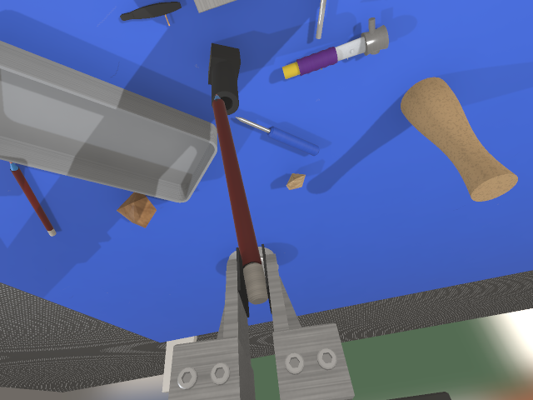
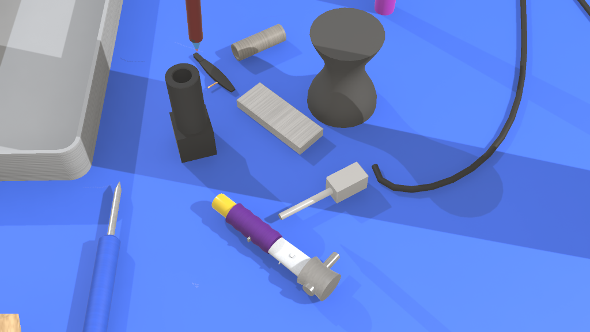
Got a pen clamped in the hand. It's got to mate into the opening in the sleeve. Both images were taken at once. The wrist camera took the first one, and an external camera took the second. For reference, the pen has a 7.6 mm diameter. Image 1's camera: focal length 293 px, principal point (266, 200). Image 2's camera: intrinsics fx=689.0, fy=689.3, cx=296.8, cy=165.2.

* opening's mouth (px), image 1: (225, 103)
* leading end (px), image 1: (216, 94)
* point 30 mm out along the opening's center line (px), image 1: (226, 131)
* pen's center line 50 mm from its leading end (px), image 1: (226, 144)
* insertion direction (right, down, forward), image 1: [-0.11, -0.78, 0.62]
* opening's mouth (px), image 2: (182, 75)
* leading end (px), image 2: (197, 50)
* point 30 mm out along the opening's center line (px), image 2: (174, 35)
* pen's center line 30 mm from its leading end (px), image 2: (193, 13)
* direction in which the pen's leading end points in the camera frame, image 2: [-0.07, 0.51, 0.86]
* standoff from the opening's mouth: 8.3 mm
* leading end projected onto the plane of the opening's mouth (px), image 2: (198, 61)
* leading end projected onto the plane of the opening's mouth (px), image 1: (216, 87)
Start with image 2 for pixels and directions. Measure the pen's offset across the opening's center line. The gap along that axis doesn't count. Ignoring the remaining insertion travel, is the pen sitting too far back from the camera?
Yes.
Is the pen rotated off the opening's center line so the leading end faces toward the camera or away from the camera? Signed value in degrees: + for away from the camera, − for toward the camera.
+6
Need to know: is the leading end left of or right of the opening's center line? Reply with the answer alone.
right
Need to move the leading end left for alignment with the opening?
yes
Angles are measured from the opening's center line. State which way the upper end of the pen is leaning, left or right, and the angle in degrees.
Right, 3 degrees
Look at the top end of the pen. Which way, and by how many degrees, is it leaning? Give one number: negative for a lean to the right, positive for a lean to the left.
-3°
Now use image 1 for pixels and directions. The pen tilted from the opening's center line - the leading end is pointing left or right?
left
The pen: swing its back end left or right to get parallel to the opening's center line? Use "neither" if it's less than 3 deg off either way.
left
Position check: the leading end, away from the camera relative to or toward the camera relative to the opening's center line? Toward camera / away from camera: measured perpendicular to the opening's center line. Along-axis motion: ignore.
toward
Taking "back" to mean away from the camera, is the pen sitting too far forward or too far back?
too far forward
